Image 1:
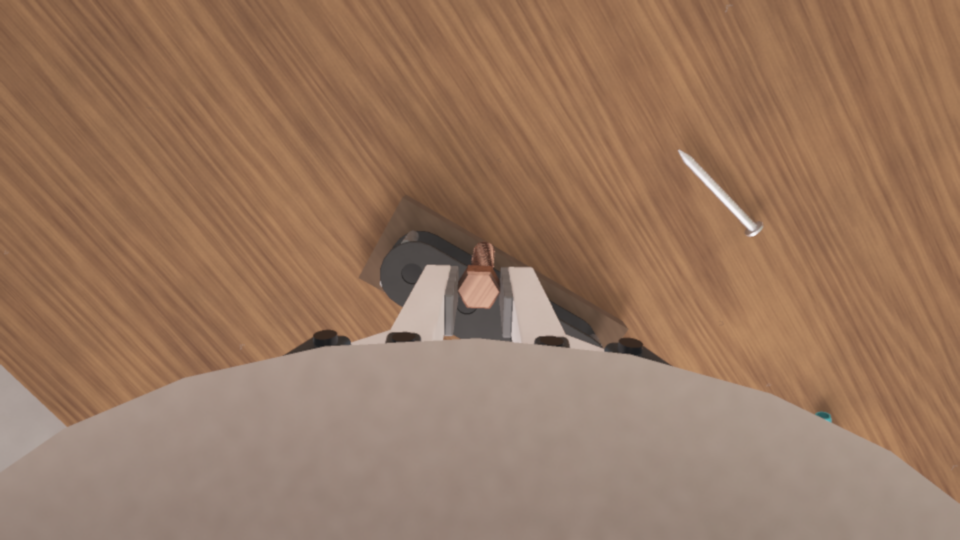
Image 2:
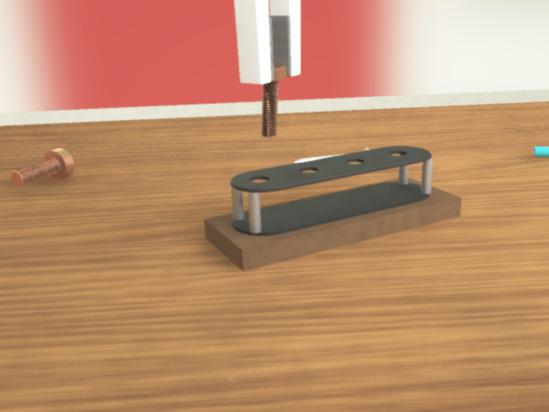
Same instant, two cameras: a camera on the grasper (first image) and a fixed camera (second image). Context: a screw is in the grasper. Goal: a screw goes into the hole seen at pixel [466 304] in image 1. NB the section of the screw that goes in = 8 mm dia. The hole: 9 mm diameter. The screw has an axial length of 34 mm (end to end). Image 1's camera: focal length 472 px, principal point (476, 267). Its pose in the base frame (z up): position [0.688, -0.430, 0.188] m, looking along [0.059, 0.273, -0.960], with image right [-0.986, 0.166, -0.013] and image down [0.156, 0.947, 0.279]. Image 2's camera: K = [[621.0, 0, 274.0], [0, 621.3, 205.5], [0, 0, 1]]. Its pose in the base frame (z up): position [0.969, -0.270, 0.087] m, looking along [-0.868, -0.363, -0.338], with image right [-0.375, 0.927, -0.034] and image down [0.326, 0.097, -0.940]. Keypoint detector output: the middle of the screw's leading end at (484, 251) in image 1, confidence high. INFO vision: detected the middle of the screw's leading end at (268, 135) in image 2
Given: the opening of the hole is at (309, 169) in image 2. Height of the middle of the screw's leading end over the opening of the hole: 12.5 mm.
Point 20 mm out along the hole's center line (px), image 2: (308, 127)
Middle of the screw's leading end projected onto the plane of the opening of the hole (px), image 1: (484, 243)
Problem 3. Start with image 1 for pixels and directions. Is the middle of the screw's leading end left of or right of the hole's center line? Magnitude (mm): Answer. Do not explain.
Right, 5.8 mm
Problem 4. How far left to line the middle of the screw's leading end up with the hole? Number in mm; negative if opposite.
5.8
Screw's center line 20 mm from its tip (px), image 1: (481, 272)
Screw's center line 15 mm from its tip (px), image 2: (269, 105)
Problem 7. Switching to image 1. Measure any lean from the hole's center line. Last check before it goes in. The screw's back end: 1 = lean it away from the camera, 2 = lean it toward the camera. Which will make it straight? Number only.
2
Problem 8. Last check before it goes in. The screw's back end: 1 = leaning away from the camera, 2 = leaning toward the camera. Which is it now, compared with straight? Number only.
1
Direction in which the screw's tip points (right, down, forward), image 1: [0.07, -0.39, 0.92]
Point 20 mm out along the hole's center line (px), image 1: (465, 323)
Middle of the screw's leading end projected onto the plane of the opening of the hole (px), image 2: (269, 159)
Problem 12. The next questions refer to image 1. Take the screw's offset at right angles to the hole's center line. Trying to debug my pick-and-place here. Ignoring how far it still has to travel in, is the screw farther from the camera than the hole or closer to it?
Closer
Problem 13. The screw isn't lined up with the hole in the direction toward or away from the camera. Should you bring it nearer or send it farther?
Farther
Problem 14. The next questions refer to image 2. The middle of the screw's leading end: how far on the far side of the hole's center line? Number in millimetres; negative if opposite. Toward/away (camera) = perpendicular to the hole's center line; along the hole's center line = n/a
19.5
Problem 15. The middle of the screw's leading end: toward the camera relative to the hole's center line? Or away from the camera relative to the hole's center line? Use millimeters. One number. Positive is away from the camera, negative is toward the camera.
19.5
